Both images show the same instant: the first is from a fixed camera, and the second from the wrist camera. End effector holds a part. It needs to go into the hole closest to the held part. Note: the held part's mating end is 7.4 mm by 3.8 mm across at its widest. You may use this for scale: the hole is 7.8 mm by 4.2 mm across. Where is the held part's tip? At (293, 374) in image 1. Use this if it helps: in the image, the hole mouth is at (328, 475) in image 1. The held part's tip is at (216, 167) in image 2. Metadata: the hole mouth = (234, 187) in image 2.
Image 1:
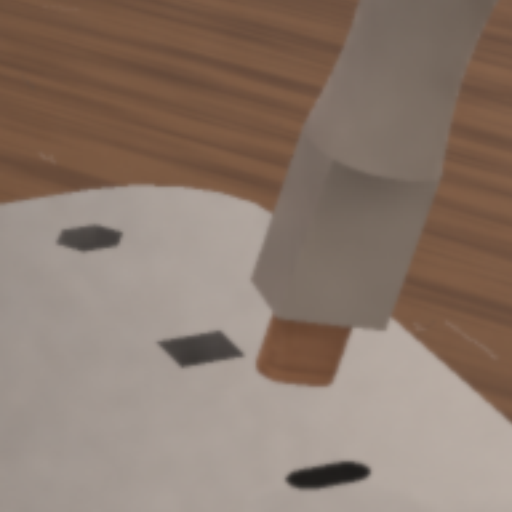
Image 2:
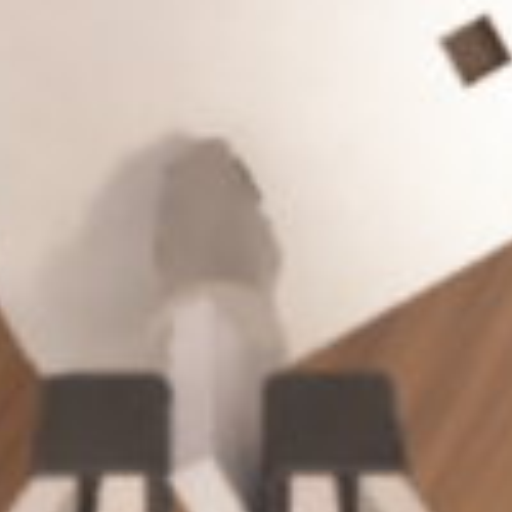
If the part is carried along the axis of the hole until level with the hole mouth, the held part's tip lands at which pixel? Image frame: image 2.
(217, 161)

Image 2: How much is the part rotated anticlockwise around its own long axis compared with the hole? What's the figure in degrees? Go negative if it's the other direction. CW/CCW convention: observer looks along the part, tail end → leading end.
-2

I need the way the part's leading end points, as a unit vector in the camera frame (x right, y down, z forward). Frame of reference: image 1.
[-0.30, 0.85, 0.42]

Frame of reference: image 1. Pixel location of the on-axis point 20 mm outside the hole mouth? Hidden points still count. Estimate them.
(327, 265)

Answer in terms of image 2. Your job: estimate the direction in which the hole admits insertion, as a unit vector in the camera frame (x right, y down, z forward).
[0.00, -0.02, 1.00]

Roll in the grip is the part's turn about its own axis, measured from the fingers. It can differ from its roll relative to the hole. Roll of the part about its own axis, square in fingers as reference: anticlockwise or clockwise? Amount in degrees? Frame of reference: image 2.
anticlockwise, 28°

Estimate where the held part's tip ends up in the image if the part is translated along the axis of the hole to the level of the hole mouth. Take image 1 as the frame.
(294, 482)

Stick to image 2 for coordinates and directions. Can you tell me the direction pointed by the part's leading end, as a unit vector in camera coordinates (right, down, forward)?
[-0.01, -0.33, 0.94]

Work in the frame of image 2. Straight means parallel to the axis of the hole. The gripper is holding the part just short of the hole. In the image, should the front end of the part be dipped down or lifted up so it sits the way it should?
down

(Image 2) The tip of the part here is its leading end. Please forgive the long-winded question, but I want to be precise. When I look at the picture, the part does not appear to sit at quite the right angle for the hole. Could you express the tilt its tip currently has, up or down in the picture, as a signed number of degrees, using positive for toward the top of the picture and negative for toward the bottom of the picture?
+18°

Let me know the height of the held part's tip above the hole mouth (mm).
10.4 mm

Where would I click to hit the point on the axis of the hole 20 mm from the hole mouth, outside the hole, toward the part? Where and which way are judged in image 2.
(233, 202)

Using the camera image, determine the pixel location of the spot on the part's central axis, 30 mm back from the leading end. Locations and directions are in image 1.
(402, 64)

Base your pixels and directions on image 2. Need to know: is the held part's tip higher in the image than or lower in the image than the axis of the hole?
higher

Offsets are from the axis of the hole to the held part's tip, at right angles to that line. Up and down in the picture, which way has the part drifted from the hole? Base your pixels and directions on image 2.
Up

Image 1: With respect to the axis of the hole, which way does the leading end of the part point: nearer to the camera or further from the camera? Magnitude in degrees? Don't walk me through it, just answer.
further, 1°
